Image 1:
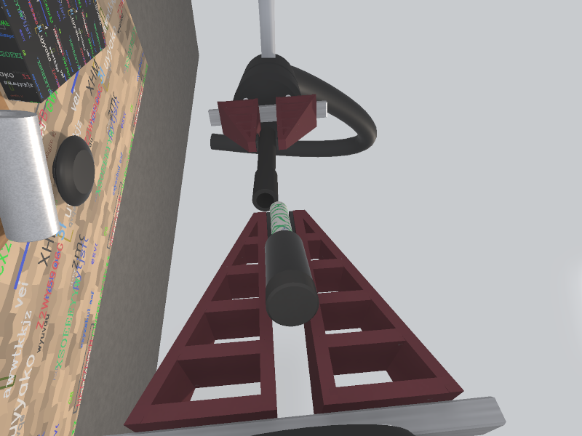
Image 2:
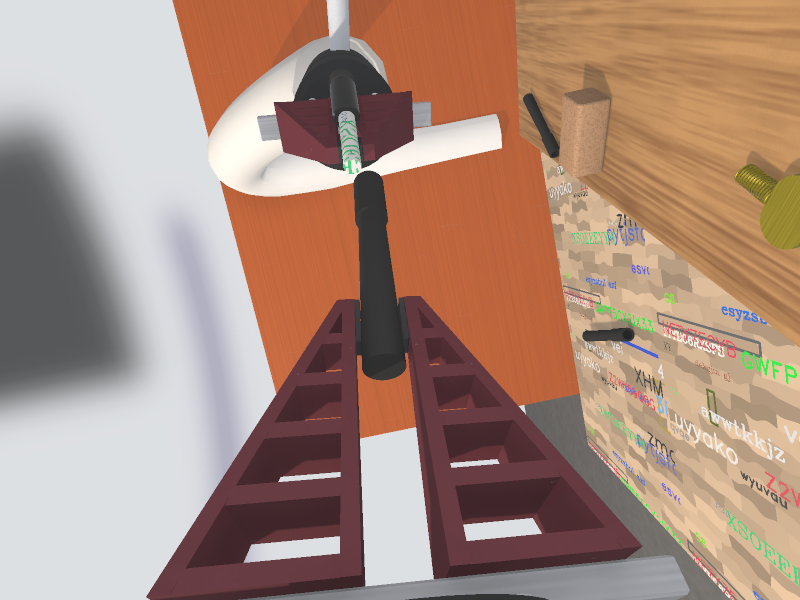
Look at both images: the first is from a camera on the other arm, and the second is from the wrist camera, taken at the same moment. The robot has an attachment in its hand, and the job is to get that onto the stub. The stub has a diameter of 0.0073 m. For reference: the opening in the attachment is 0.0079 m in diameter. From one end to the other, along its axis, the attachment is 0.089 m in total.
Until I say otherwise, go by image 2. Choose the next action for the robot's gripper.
Swing the attachment's rear end 2.2° right and 10.8° farther from the camera, pivoting on its leading end. Shift the attachment 5 mm left. Then guide it straight on.
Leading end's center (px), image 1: (265, 200)
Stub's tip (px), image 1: (278, 209)
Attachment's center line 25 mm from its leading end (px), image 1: (266, 176)
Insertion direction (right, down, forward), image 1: [0.09, 0.38, -0.92]
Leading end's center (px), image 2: (368, 183)
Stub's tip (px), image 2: (352, 167)
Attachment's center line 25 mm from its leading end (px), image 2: (371, 220)
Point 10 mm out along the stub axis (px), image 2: (354, 183)
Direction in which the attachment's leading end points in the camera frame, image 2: [-0.10, -0.71, 0.70]
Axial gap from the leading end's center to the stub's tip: 11 mm
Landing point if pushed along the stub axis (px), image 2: (365, 165)
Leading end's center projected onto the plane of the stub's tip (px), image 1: (265, 209)
